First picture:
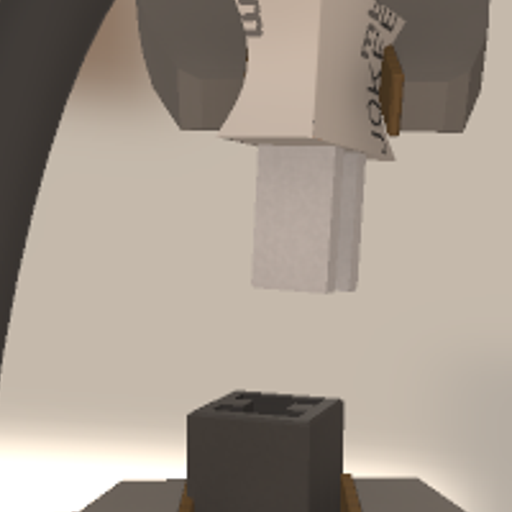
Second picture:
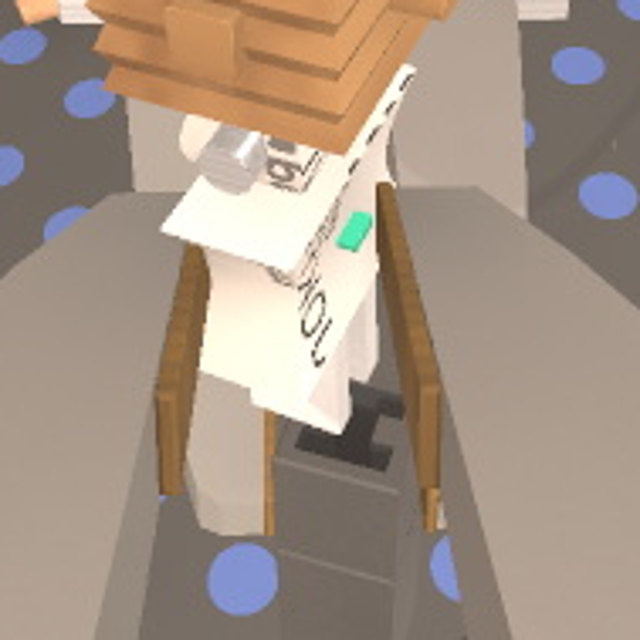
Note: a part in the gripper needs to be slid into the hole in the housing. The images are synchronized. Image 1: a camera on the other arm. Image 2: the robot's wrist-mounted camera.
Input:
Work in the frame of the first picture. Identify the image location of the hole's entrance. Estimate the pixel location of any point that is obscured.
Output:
(268, 404)
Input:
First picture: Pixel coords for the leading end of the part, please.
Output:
(305, 289)
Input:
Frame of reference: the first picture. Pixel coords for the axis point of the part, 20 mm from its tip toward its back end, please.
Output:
(315, 117)
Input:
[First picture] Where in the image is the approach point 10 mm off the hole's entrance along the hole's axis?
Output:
(270, 319)
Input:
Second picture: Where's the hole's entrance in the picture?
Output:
(353, 421)
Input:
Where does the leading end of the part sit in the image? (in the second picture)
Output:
(315, 384)
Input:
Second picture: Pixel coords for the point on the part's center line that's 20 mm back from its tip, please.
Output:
(305, 250)
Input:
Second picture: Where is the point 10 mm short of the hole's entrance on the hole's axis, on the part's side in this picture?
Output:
(353, 364)
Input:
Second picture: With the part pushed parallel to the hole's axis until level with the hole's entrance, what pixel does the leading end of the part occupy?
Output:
(317, 461)
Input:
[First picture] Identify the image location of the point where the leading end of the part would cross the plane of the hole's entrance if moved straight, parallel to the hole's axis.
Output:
(303, 396)
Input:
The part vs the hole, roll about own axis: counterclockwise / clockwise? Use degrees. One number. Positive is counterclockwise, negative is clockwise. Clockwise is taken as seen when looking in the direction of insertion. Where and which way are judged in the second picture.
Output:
-7
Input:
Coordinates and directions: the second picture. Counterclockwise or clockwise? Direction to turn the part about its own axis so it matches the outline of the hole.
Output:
counterclockwise
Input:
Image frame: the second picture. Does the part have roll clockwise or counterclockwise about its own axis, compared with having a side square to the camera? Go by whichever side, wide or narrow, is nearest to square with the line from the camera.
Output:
clockwise
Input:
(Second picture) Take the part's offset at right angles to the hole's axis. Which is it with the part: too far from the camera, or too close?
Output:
Too close to the camera, 5.0 mm.
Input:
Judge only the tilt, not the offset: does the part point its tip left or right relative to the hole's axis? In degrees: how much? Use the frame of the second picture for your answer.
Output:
2° right
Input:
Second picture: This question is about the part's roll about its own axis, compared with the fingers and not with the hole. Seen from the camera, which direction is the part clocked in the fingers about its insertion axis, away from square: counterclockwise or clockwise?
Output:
clockwise
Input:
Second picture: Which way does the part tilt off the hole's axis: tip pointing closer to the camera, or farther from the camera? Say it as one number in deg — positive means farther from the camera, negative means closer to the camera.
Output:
1
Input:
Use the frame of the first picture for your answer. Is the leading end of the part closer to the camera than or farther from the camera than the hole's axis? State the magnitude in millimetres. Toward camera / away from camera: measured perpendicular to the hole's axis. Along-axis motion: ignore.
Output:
4.9 mm farther
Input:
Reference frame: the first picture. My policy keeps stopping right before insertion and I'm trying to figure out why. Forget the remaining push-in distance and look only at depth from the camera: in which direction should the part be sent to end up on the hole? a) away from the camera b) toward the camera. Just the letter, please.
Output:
b
